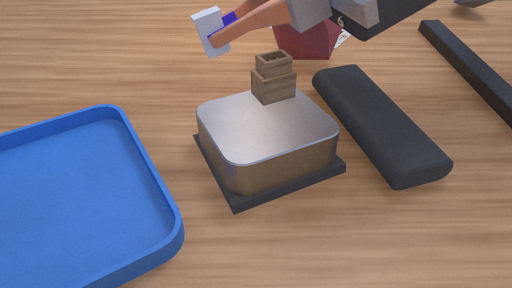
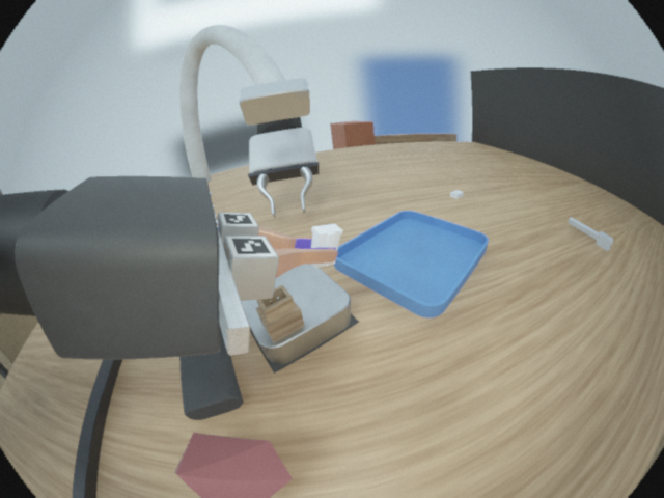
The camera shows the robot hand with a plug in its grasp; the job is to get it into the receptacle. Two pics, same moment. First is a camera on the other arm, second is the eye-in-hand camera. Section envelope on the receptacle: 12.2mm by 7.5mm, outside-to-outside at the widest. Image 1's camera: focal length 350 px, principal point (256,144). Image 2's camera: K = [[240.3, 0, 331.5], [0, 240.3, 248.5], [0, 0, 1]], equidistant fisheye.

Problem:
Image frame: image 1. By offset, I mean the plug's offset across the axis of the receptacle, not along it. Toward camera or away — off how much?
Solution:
11 mm toward the camera.

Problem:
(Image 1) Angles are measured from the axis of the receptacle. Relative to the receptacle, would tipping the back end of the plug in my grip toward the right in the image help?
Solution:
Yes

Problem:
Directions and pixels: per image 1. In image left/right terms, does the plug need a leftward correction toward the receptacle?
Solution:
No
